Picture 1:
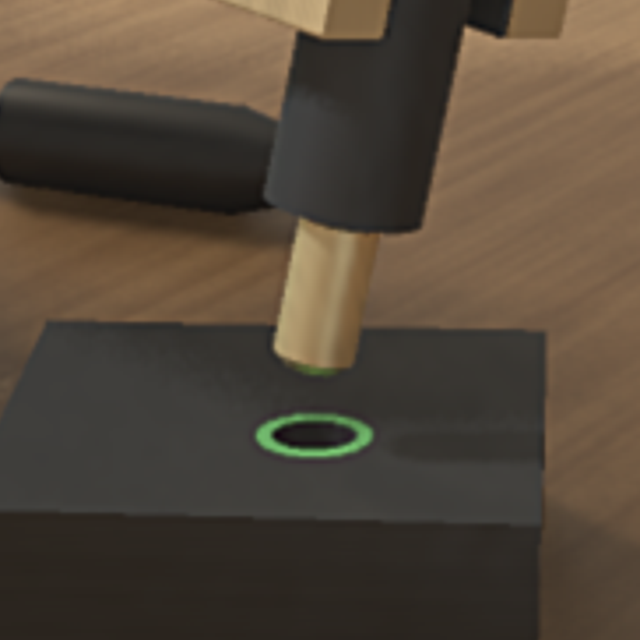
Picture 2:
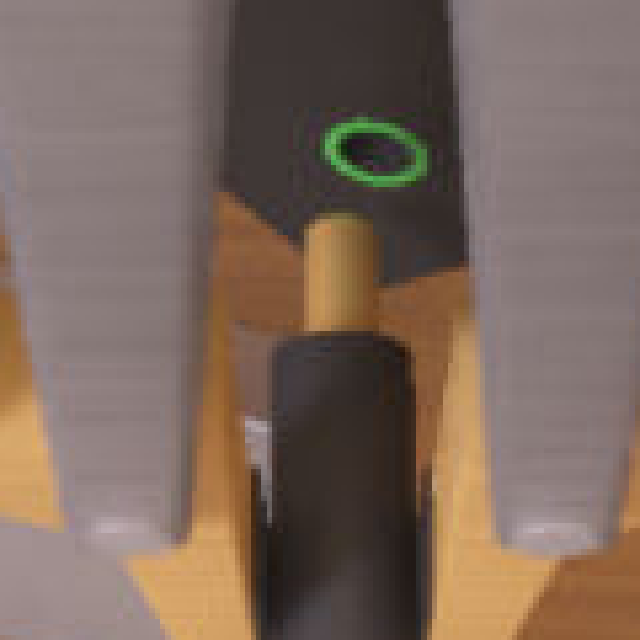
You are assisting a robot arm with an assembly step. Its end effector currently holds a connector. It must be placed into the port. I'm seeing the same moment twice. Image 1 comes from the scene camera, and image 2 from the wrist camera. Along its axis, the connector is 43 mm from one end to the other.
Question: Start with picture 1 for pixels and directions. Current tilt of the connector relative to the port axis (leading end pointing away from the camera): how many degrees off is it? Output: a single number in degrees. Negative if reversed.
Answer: -3.4
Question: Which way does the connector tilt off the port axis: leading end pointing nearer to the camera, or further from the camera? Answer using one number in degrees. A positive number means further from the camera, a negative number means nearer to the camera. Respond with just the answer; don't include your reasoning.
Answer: -3.4
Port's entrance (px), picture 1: (314, 435)
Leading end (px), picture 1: (311, 366)
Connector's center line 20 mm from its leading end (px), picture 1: (370, 78)
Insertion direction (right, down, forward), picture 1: [0.02, 0.93, 0.37]
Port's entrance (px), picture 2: (375, 153)
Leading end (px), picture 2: (342, 223)
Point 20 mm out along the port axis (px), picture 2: (327, 383)
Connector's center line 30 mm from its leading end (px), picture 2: (342, 604)
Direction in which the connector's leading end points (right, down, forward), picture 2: [0.00, -0.97, 0.25]
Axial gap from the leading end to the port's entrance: 6 mm
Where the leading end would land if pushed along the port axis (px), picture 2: (355, 160)
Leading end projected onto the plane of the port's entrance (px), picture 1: (311, 446)
